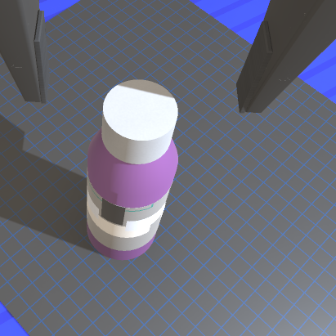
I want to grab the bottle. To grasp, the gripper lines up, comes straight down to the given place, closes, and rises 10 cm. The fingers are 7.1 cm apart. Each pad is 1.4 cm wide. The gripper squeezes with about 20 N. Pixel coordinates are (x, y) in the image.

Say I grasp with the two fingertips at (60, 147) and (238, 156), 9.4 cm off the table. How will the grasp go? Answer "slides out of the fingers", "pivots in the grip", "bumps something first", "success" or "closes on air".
success
